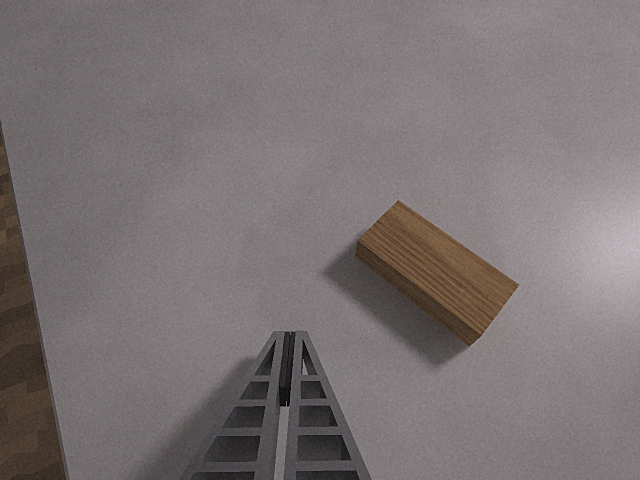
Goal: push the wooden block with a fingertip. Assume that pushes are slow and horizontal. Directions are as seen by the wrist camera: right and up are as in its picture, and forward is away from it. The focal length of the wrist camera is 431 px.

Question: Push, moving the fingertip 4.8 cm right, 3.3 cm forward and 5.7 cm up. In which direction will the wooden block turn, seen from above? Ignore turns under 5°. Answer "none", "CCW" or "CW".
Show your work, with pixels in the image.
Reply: The push goes from (290, 340) to (399, 201).
In the image, it goes mostly up.
The center of mass is at (432, 269).
The push's line passes left of the center of mass.
Pushing up, left of the center of mass, turns it clockwise.
Answer: CW
